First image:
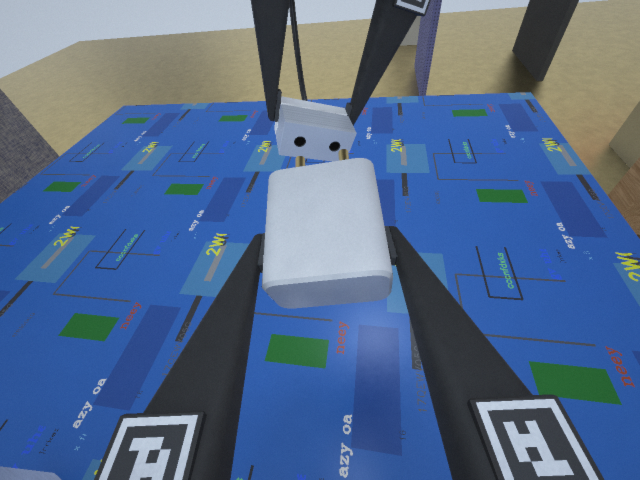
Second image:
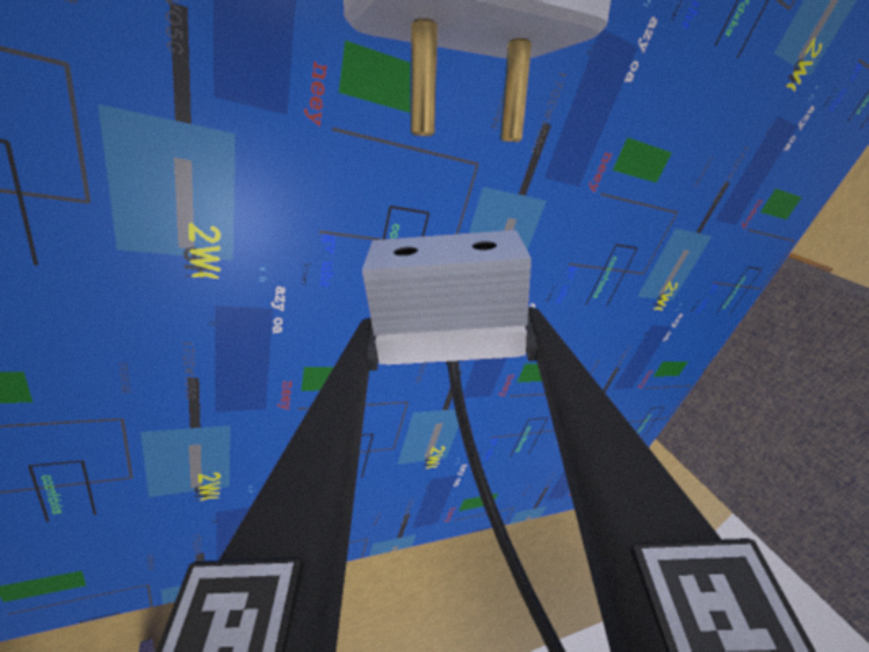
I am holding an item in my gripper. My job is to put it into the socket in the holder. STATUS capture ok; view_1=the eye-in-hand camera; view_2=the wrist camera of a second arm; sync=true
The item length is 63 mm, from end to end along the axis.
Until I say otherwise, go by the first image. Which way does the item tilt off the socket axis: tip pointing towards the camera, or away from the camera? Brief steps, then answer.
If it were straight, the item would be seen about 37° from end-on
It's seen about 44° from end-on
Its back end leans 44 - 37 = 7° away from the camera, so its tip points towards the camera
Answer: Towards
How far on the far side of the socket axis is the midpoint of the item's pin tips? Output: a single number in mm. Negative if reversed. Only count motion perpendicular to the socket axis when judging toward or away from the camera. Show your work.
The first image: tip at x=321, y=155, socket at x=317, y=144
The second image: tip at x=468, y=139, socket at x=444, y=248
Let g be the gap along the axis, d the offset away from the first image's camera, and s the offset to the right in the first image
s ≈ 0.1 mm
In the first image it looks 4.9 mm out along the axis: 0.57 g + 0.82 d = 4.9
In the second image it looks 19.6 mm out along the axis: 0.93 g + 0.31 d - 0.19 s = 19.6
Solving: g = 24.9 mm, d = -11.3 mm
Answer: -11.3
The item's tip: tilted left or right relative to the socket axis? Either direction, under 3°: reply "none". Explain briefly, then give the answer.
Tip at x=321, y=155
50 mm back along its center line: x=327, y=257
If it were straight, that would be at x=350, y=244
The difference has a component of 26.5 px left
At about 2.93 px/mm, that's 26.5 / 2.93 = 9.0 mm
Its back end leans asin(9.0 / 50) = 10° that way, so its tip points right
Answer: Right
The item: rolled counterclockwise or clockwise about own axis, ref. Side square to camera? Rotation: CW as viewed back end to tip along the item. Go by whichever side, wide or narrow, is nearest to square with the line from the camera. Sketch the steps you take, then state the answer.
Across its tip, its midline runs from x=295, y=159 to x=347, y=151
Square to the camera, that would run from x=295, y=157 to x=348, y=153
So it's rolled about 7° counterclockwise
Answer: Counterclockwise
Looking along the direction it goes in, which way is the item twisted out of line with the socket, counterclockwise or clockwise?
It's twisted 26° counterclockwise out of line.
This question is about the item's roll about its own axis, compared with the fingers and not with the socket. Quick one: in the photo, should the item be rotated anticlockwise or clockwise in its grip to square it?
It should be rotated clockwise in its grip.
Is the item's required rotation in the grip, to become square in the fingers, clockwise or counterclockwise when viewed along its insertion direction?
Clockwise
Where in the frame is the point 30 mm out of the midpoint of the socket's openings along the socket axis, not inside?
x=329, y=181
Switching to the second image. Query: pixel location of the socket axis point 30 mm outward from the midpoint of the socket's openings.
x=435, y=107
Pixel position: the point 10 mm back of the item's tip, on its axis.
x=472, y=76
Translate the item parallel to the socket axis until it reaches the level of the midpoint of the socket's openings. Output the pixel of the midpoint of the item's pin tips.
x=472, y=263
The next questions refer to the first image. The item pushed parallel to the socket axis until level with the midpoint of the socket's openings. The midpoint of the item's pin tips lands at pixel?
x=311, y=125
